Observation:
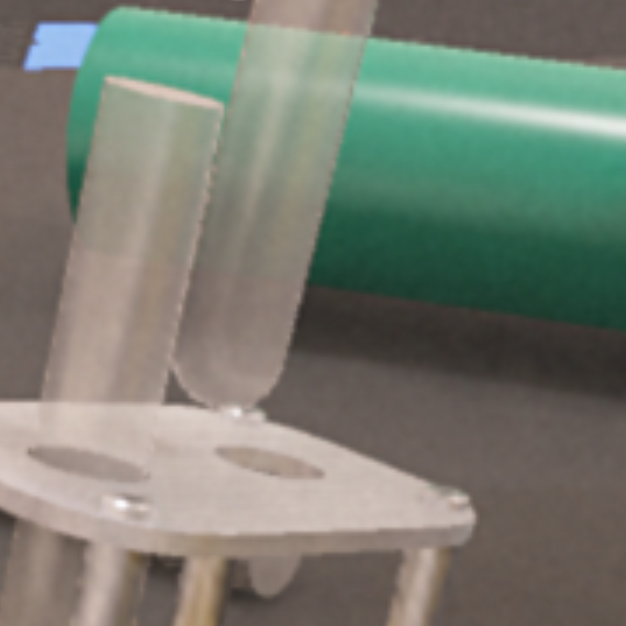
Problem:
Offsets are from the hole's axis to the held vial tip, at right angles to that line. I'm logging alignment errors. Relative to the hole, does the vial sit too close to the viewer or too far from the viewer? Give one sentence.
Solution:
It sits too close to the viewer.
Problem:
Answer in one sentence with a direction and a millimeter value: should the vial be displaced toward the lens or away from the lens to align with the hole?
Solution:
It should be displaced 7 mm away from the lens.
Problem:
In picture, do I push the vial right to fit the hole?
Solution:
Yes
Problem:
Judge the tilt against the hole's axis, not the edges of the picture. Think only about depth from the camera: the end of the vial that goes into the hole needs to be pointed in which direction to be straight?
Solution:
Toward the camera
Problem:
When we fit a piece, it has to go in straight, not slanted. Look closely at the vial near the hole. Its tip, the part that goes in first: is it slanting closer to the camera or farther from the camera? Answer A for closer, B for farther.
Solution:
B
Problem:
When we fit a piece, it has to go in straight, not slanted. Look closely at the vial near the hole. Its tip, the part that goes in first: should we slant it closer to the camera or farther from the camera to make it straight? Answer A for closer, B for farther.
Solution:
A
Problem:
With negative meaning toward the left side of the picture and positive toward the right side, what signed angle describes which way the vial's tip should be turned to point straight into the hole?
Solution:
+2°
